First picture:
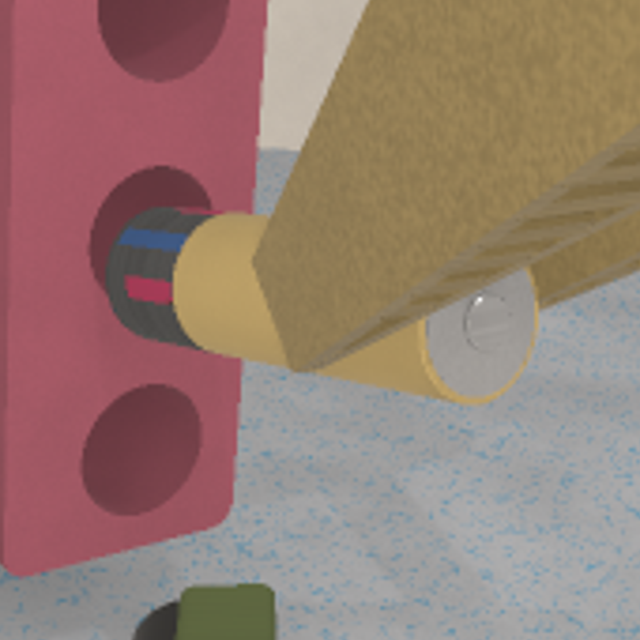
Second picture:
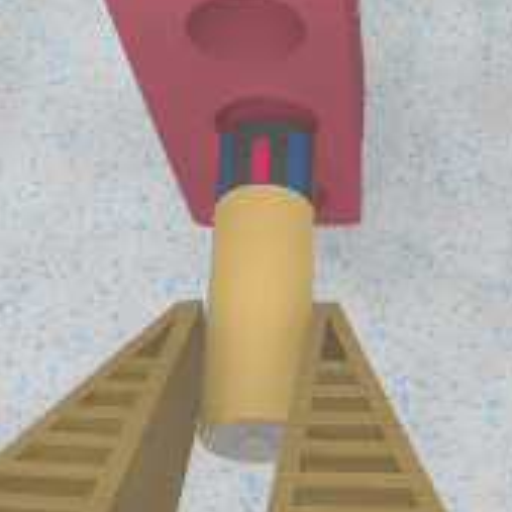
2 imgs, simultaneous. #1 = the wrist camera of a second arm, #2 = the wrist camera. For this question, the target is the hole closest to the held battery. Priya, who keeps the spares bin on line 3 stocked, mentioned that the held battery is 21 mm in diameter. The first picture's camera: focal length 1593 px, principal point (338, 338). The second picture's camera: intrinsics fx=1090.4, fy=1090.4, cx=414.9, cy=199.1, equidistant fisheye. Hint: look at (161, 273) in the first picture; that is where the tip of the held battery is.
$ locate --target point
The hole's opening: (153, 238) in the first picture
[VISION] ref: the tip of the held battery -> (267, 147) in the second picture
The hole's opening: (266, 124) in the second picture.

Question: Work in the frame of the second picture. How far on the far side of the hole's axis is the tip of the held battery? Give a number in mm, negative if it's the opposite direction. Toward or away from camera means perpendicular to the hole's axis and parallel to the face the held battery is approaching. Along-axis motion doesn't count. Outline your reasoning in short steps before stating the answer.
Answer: The second picture: tip at (267, 147), hole at (266, 124)
The first picture: tip at (161, 273), hole at (153, 238)
Let g be the gap along the axis, d the offset away from the second picture's camera, and s the offset to the right in the second picture
s ≈ 0.5 mm
In the second picture it looks 4.9 mm out along the axis: 0.87 g + 0.49 d = 4.9
In the first picture it looks 4.4 mm across the axis (down is positive): 0.94 d - 0.34 s = 4.4
Solving: g = 2.9 mm, d = 4.9 mm
So: 4.9

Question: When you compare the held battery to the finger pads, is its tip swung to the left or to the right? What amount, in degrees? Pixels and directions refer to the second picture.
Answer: left, 2 degrees

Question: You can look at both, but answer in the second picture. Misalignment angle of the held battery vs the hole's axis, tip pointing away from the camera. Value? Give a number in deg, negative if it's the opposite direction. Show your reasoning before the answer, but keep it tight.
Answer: If it were straight, the held battery would be seen about 62° from end-on
It's seen about 51° from end-on
Its back end leans 62 - 51 = 11° nearer to the camera, so its tip points further from the camera
So: 11

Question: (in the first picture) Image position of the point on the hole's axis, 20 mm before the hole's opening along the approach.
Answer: (226, 274)

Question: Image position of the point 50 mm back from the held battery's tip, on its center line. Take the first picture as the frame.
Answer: (374, 305)

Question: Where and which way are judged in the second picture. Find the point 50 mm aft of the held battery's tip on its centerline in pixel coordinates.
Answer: (258, 348)

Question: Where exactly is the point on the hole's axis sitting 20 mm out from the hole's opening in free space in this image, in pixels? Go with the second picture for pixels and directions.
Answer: (262, 208)

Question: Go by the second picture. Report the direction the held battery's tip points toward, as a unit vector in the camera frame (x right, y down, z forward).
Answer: [-0.04, -0.80, 0.60]

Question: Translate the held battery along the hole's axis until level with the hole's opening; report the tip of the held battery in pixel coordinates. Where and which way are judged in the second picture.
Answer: (268, 135)

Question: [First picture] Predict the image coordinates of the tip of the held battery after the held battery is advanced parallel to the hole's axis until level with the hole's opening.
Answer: (151, 268)

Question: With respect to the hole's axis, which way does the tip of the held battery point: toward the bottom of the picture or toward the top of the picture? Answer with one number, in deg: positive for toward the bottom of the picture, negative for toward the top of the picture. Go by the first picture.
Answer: 11
